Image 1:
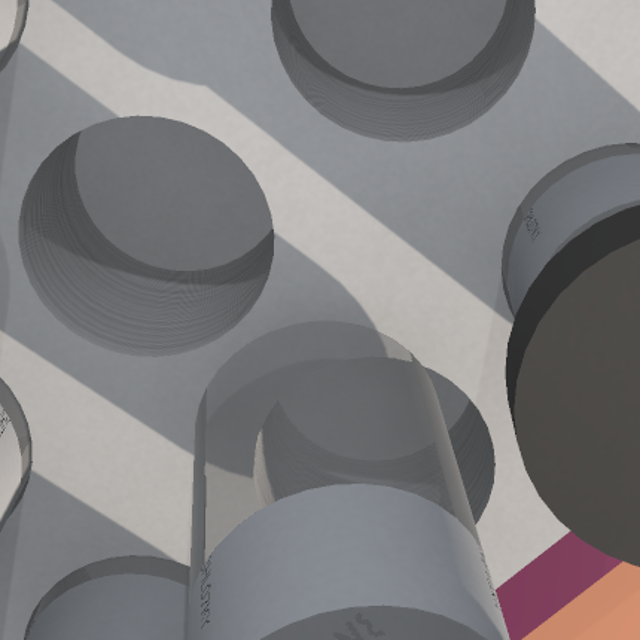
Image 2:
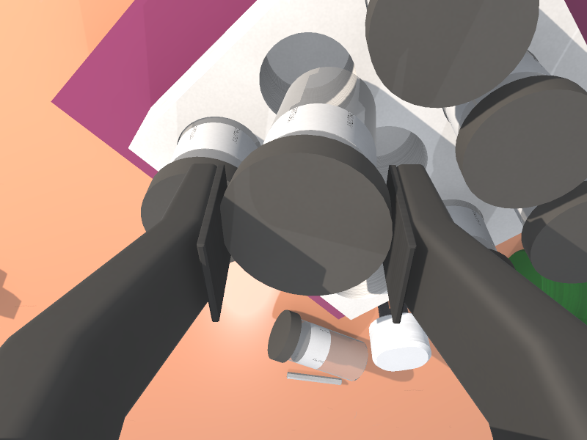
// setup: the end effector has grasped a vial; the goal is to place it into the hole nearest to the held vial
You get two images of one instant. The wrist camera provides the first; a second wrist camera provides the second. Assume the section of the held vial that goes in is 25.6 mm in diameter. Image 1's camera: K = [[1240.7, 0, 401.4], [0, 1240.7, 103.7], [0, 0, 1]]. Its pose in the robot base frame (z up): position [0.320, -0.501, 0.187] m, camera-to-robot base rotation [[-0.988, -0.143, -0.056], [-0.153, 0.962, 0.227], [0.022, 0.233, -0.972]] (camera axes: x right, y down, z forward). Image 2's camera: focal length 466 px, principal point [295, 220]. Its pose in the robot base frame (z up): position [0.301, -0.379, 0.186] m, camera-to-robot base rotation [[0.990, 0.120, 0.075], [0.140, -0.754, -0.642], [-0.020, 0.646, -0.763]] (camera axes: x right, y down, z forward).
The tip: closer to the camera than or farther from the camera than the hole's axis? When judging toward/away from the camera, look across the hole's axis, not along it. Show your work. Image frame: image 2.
Image 2: tip at [328, 112], hole at [307, 81]
Image 1: tip at [318, 424], hole at [374, 468]
Let g be the gap along the axis, d the offset away from image 2's camera, and s the offset to the right in image 2
s ≈ 5.5 mm
In image 2 it looks 8.1 mm out along the axis: 0.4 g + 0.91 d - 0.05 s = 8.1
In image 1 it looks -4.5 mm out along the axis: 0.5 g - 0.87 d + 0.05 s = -4.5
Solving: g = 3.7 mm, d = 7.6 mm
So: Farther
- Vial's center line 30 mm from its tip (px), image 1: [345, 631]
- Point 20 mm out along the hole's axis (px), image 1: [374, 579]
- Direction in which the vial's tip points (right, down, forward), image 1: [-0.14, -0.33, 0.93]
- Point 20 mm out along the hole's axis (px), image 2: [307, 117]
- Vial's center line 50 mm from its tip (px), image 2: [308, 211]
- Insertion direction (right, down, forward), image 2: [0.02, -0.65, 0.76]
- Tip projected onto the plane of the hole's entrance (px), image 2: [328, 106]
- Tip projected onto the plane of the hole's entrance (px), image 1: [319, 408]
